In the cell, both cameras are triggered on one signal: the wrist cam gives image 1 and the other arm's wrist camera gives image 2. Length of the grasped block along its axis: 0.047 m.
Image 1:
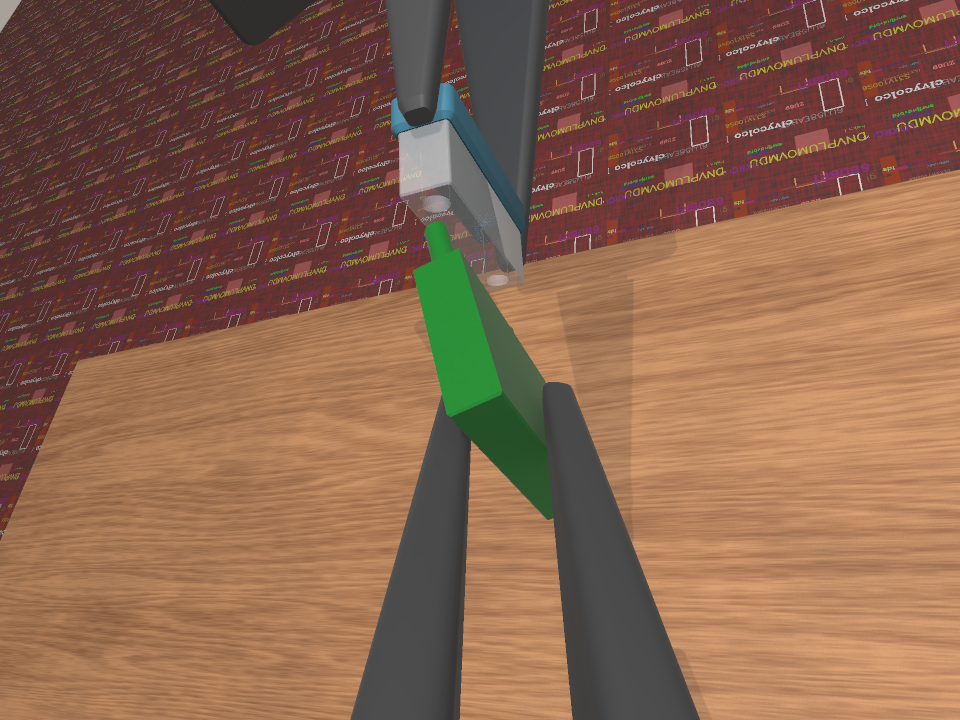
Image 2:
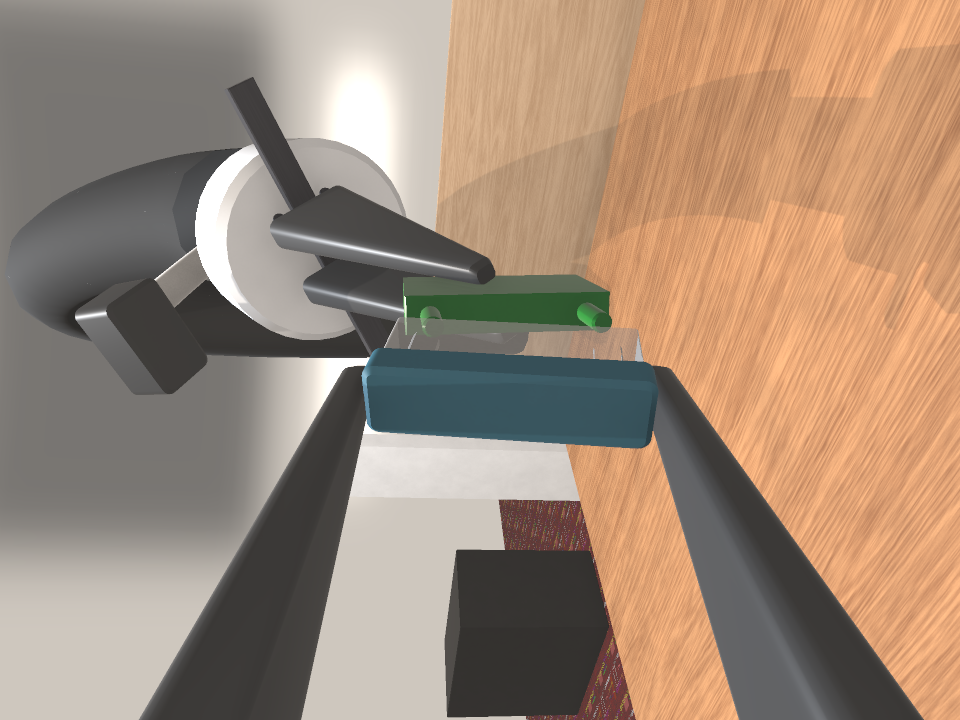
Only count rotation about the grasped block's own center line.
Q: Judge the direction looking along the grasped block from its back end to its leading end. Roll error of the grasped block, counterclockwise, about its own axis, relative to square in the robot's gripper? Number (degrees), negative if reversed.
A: 23

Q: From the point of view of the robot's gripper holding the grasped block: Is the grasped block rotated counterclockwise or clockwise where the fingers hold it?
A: Counterclockwise
